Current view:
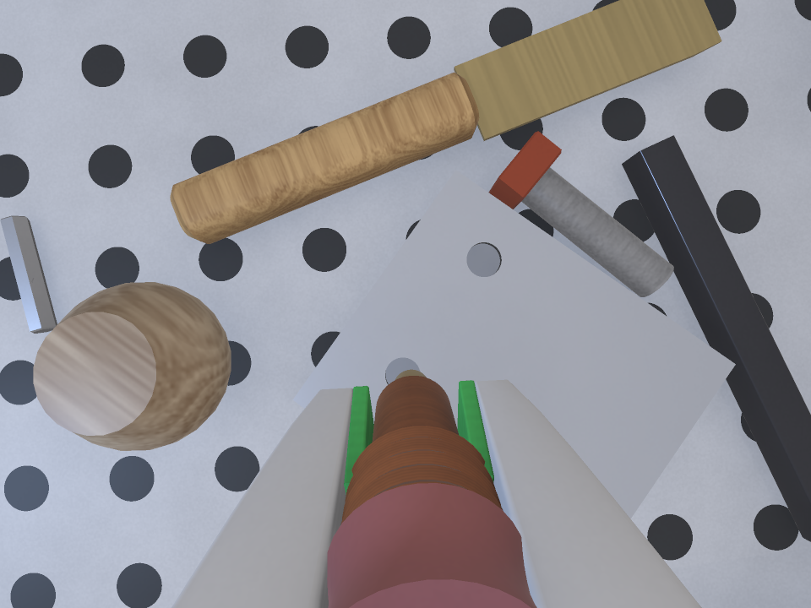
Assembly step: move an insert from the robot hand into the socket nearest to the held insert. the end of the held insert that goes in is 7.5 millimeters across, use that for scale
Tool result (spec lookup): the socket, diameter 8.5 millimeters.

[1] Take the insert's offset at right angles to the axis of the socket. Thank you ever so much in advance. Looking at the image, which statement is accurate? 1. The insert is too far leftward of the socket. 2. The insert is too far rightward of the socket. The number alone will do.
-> 2

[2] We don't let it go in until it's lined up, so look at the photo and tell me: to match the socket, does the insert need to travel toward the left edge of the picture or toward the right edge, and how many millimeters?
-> Toward the left edge, 1.9 mm

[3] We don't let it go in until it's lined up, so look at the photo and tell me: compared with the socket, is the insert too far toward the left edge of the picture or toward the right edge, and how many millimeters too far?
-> Toward the right edge, 1.9 mm

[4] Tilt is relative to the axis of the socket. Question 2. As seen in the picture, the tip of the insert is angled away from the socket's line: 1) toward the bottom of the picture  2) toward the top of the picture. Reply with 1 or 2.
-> 2

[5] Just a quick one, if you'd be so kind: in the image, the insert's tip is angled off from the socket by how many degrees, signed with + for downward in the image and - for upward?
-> -14°

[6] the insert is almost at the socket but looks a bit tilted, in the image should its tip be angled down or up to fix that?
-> its tip should be angled down.
